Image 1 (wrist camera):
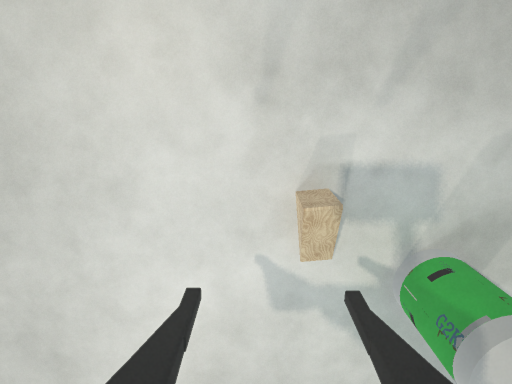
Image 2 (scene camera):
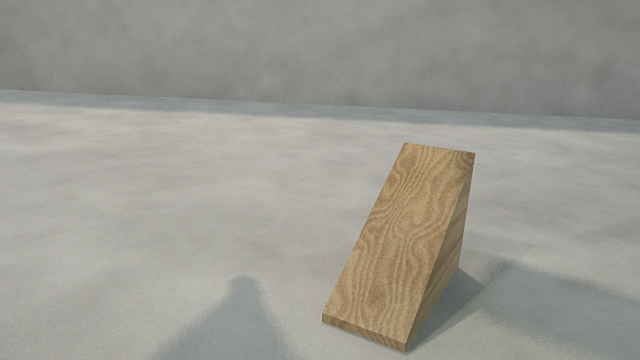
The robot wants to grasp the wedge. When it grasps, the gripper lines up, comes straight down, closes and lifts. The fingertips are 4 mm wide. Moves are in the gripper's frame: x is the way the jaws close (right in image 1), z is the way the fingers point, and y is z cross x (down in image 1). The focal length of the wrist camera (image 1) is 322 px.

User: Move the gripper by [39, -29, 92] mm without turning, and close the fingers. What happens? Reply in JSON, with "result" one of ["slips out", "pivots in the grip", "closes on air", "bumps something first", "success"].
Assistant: {"result": "success"}

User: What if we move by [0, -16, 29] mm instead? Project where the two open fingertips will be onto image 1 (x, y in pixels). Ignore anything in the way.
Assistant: [209, 242] and [333, 244]

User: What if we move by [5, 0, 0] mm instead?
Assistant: [210, 293] and [353, 296]

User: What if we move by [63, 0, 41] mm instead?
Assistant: [309, 260] and [425, 262]

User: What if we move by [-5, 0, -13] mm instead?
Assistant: [187, 307] and [341, 310]

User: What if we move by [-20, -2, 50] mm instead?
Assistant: [184, 249] and [296, 251]

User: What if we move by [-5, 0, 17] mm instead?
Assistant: [198, 276] and [328, 278]

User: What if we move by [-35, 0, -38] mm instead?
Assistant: [101, 343] and [283, 346]

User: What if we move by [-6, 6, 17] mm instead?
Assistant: [195, 285] and [324, 288]
